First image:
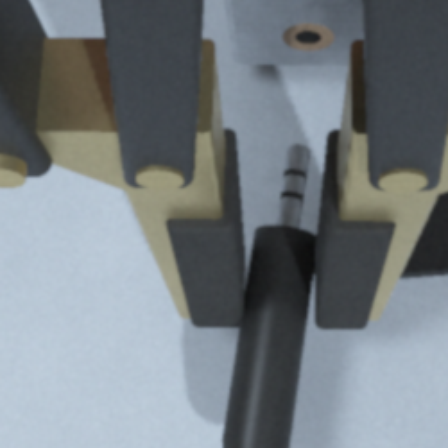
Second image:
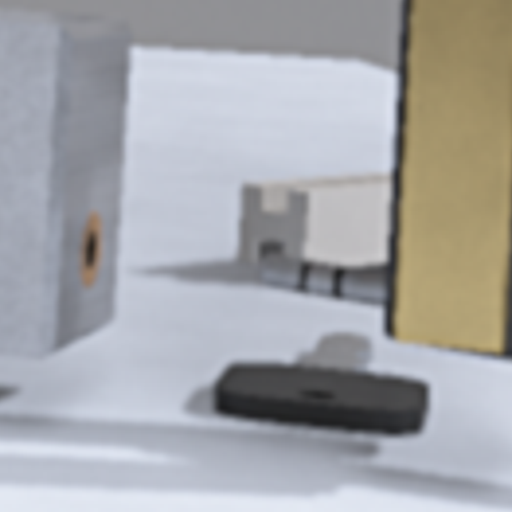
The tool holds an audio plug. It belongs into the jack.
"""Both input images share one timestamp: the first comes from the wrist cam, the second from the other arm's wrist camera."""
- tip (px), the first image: (299, 147)
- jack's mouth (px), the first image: (308, 37)
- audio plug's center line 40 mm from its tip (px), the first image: (260, 410)
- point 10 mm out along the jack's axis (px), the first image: (306, 95)
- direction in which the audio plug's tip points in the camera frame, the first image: [0.15, -0.96, 0.25]
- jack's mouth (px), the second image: (91, 249)
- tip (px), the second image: (264, 269)
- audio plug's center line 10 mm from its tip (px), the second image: (359, 285)
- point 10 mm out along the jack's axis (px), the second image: (183, 260)
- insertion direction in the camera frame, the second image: [-0.93, -0.06, 0.36]
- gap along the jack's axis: 18.6 mm
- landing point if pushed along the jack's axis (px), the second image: (89, 249)
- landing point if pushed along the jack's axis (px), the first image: (303, 37)
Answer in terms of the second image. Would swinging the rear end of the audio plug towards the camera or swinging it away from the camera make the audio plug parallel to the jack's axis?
away
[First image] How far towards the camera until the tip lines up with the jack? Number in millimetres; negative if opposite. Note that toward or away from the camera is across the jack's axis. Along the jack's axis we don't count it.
0.0
